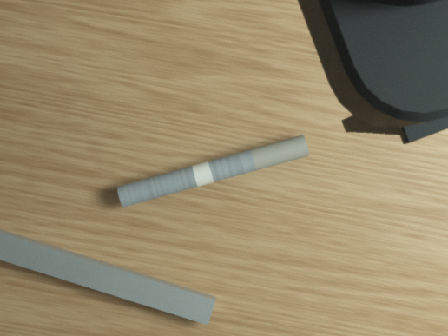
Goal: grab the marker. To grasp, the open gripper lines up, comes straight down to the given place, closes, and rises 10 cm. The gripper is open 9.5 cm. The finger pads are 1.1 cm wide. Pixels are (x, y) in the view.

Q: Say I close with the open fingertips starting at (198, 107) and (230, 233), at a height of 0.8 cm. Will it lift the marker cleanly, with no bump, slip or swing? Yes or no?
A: Yes
